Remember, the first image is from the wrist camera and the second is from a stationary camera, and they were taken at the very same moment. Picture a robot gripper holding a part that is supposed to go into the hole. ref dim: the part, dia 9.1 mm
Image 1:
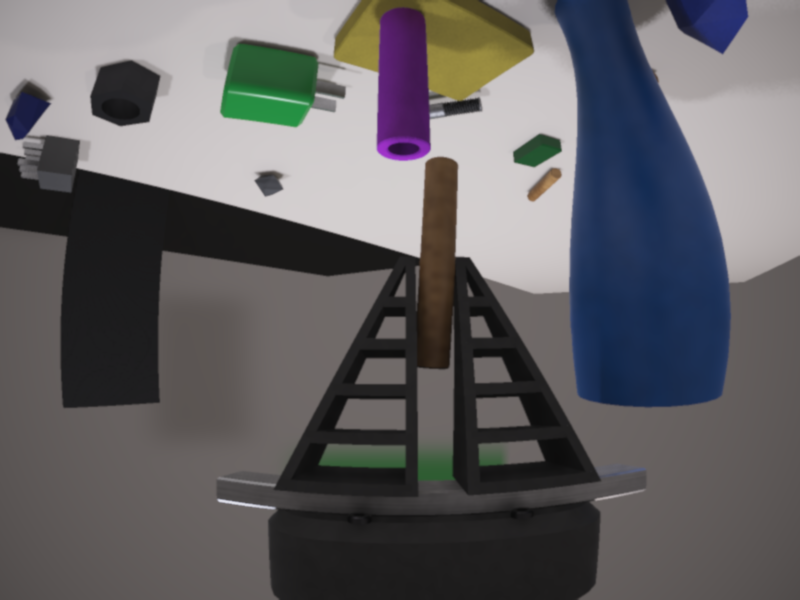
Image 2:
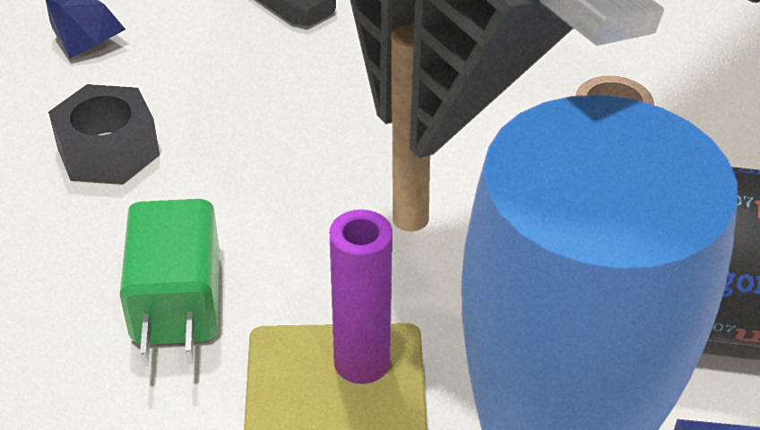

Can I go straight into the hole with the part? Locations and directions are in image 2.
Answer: No. Swing the part's back end 4° toward the viewer, pivoting on its tip. Move the part 13 mm to the left and 4 mm away from the viewer. Then push it straight in.
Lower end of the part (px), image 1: [441, 163]
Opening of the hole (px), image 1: [403, 150]
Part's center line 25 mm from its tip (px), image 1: [438, 251]
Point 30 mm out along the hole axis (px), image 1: [404, 247]
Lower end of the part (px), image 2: [410, 220]
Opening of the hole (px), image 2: [360, 230]
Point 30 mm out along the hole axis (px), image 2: [360, 143]
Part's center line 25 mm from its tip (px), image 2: [411, 140]
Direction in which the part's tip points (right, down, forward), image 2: [0.01, 0.75, 0.66]
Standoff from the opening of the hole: 8 mm
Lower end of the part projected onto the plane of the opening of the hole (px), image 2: [410, 242]
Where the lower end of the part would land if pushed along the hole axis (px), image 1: [440, 137]
